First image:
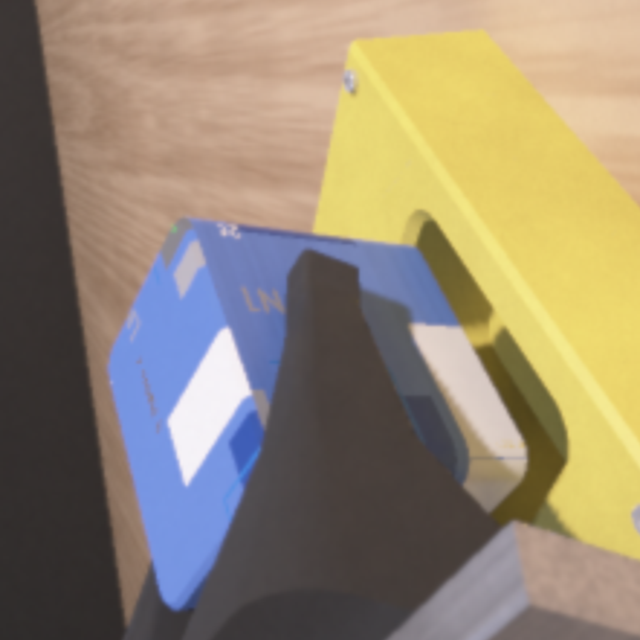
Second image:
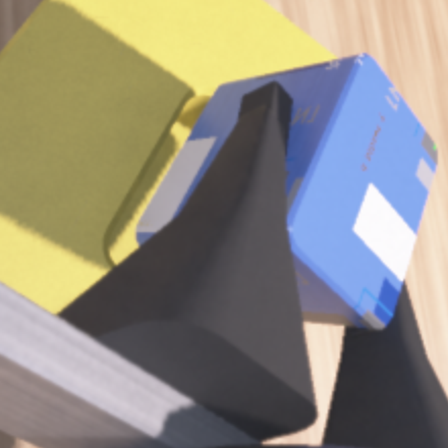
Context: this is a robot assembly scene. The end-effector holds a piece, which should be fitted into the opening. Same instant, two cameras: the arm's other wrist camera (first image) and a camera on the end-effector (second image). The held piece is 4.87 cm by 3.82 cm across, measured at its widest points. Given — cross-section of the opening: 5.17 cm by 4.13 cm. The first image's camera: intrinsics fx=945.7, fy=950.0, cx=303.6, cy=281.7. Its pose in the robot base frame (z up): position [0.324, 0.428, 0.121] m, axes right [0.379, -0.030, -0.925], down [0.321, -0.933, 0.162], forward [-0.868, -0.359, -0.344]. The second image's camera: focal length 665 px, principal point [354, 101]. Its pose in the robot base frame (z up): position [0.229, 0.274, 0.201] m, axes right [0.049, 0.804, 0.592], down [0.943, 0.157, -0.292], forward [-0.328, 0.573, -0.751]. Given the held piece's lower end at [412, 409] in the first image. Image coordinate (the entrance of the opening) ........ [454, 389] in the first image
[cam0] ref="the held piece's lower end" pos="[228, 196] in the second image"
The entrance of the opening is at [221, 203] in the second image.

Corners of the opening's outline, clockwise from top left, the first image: [417, 205], [571, 439], [491, 577], [373, 355]
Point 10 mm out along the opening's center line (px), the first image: [403, 401]
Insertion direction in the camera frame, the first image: [0.92, -0.16, 0.34]
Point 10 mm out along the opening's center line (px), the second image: [239, 196]
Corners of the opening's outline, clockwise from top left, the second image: [199, 83], [315, 162], [245, 332], [100, 255]
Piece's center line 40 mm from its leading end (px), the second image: [355, 188]
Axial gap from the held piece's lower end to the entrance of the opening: 8.2 mm
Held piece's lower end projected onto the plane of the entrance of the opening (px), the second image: [214, 202]
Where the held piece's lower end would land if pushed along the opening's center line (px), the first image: [453, 400]
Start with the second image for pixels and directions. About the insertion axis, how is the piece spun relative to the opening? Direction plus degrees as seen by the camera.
CW 2.3°
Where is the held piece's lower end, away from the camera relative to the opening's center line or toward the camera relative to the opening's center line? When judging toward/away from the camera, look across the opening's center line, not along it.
Toward
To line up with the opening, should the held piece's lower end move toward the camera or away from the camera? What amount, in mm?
Away, 1.9 mm
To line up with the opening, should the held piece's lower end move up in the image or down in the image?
Down
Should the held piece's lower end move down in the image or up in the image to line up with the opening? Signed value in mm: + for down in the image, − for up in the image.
1.1
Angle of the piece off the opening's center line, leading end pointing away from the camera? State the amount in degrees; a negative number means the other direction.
-12.8
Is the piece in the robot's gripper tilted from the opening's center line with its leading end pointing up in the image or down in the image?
Up
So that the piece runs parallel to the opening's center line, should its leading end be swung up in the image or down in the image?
Down
